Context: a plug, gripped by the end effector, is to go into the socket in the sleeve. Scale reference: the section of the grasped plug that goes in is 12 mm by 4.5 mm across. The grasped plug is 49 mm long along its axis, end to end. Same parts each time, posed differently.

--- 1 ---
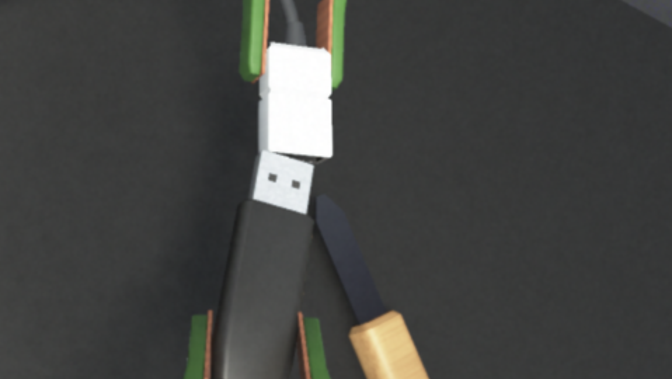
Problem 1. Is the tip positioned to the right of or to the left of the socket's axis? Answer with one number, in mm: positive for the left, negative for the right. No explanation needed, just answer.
2.3
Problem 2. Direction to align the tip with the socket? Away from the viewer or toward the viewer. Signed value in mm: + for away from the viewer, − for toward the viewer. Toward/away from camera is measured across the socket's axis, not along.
3.5
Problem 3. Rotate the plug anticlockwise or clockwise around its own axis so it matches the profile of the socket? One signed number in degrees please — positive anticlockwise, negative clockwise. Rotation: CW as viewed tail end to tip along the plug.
-2
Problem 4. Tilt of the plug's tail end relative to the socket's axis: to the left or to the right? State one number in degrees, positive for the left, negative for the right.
9
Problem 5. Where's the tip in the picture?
x=284, y=160
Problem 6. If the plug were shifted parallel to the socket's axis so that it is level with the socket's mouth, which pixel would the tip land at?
x=284, y=153

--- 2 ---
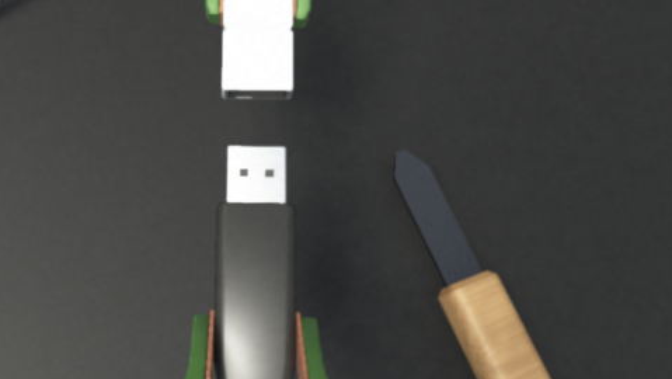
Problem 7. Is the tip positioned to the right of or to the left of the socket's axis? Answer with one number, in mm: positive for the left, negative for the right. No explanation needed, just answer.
0.0
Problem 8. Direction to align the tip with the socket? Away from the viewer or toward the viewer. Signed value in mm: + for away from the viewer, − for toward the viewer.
0.0
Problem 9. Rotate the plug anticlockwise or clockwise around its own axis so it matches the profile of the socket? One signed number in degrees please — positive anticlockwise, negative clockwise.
0
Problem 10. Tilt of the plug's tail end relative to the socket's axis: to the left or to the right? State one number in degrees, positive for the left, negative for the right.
0
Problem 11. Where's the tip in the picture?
x=256, y=148
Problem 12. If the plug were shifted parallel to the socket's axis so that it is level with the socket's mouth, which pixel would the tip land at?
x=257, y=94

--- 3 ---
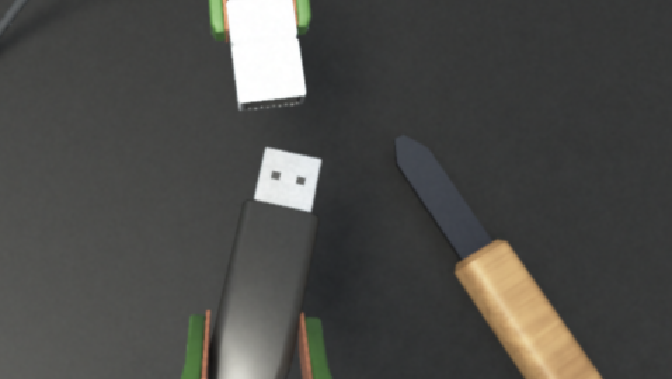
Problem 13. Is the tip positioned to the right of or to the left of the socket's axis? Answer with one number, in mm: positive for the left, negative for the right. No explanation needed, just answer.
-2.8
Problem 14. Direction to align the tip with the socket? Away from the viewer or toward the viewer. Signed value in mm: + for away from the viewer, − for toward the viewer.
5.4
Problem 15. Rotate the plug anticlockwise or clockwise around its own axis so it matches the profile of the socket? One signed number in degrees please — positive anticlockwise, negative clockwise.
0
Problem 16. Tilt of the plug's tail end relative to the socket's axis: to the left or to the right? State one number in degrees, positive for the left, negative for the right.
19
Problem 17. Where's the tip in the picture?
x=292, y=156
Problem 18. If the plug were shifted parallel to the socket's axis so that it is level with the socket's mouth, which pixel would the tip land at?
x=284, y=94

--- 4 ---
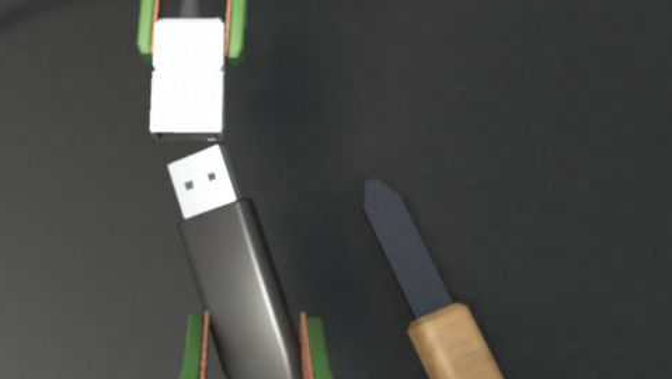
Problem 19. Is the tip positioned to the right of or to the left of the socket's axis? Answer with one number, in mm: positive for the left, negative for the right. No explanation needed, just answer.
-2.0
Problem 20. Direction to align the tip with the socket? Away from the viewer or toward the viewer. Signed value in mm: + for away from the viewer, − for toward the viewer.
0.8
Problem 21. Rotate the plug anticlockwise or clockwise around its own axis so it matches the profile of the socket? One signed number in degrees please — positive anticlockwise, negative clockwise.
-20
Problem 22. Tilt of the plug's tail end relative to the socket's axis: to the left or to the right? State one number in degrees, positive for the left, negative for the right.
-19
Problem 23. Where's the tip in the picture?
x=196, y=155
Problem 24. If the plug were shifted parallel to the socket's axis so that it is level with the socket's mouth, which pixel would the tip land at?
x=196, y=135

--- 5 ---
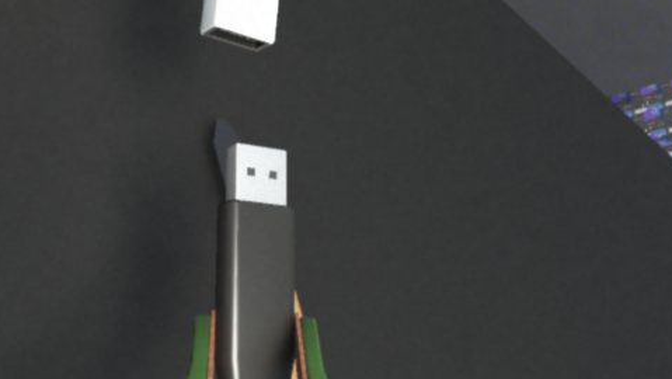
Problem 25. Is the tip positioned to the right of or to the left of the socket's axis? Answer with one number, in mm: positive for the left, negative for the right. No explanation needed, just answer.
-6.7
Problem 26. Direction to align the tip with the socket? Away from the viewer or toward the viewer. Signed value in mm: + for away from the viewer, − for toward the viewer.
-0.3
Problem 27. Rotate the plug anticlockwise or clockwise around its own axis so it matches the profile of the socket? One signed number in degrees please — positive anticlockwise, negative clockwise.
-1
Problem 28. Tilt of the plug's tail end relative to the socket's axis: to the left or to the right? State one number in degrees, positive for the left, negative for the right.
-5
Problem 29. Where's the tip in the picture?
x=256, y=148
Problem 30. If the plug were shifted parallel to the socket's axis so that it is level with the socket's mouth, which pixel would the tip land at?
x=267, y=42

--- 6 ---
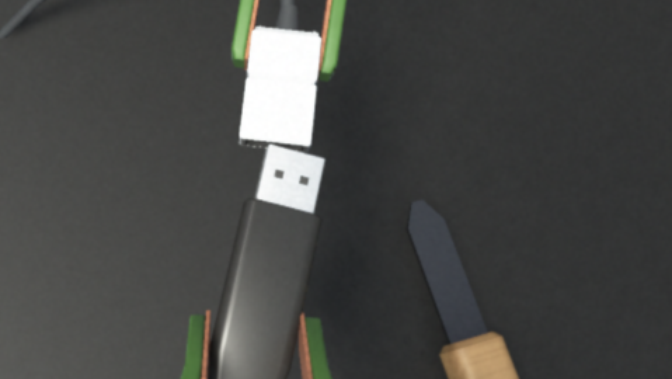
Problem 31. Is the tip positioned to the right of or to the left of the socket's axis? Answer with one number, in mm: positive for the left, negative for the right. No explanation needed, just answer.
-4.6
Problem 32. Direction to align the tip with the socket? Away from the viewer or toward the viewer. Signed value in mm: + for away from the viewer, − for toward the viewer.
0.7
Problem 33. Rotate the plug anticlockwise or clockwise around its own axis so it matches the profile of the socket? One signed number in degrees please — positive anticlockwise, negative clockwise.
7
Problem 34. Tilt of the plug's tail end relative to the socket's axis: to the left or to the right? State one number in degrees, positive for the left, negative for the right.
6
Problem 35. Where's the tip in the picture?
x=295, y=153
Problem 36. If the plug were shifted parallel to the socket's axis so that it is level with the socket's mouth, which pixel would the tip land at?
x=296, y=147

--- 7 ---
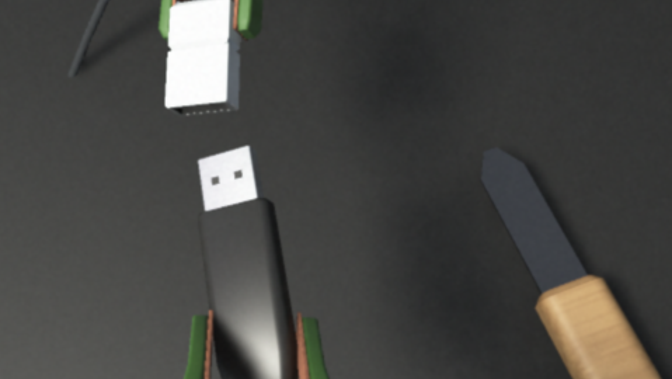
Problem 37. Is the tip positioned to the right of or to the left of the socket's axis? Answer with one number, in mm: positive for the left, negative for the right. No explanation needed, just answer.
-5.9
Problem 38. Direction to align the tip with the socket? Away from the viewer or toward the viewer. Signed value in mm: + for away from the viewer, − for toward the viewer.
2.1
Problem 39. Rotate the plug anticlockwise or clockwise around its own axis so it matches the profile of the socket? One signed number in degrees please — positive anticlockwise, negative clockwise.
-1
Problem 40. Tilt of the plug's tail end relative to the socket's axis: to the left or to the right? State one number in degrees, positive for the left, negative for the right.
-10
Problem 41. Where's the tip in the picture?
x=227, y=155
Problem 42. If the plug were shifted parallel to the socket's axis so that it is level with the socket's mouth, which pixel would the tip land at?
x=228, y=106
